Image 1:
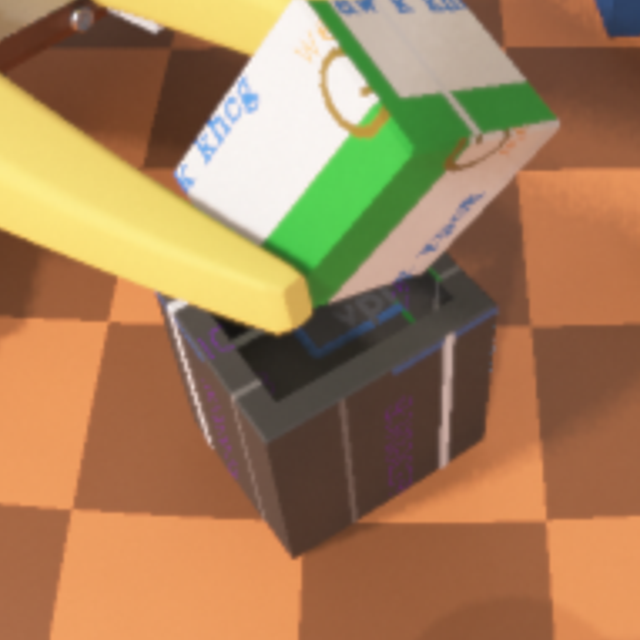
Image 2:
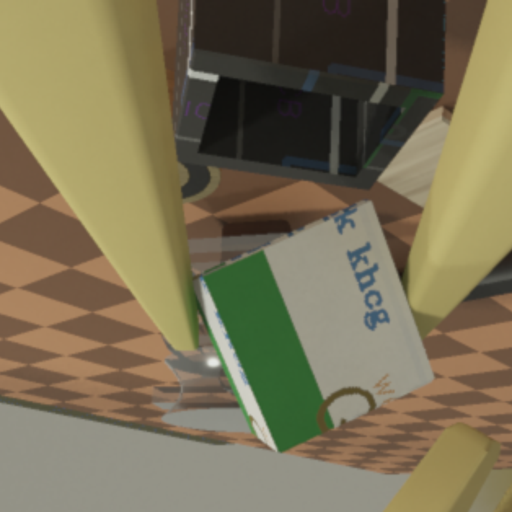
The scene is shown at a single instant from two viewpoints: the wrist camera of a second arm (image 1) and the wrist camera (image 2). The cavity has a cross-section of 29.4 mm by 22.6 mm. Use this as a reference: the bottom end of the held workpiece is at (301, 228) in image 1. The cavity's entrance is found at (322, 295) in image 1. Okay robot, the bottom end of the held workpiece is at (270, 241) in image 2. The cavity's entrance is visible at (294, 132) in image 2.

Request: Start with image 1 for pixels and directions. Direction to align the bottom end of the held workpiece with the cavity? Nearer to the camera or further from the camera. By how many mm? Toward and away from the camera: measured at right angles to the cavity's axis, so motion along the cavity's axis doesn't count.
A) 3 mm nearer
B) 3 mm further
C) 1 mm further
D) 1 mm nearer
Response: B
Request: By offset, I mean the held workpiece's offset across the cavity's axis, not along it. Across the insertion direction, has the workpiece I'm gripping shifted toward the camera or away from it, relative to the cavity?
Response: It has shifted toward the camera.
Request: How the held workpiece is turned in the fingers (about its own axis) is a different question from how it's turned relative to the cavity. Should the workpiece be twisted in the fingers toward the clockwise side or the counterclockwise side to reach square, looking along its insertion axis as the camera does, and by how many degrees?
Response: the counterclockwise side, 12 degrees
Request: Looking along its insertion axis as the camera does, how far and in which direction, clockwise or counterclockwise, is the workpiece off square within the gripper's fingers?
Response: It's 12° clockwise off square in the fingers.
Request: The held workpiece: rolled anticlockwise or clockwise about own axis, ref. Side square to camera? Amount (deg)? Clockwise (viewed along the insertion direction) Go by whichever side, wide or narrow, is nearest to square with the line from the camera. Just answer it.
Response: 25 degrees clockwise
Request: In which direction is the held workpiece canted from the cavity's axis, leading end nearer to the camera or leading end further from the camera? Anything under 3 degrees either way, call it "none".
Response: none
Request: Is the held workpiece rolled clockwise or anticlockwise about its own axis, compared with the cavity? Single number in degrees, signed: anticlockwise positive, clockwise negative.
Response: 4
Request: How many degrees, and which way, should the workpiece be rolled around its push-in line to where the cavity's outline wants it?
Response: 4° clockwise.
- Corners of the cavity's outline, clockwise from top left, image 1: (193, 290), (363, 201), (454, 298), (275, 403)
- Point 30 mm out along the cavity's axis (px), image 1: (307, 146)
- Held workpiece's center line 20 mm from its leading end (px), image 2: (315, 354)
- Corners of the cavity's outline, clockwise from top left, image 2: (218, 75), (405, 108), (355, 177), (197, 153)
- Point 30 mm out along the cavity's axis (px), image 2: (287, 308)
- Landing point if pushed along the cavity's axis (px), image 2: (275, 135)
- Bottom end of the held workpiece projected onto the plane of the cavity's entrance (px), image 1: (312, 313)
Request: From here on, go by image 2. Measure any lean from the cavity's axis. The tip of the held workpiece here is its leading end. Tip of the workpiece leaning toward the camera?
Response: Yes
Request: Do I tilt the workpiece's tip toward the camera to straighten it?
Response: No.
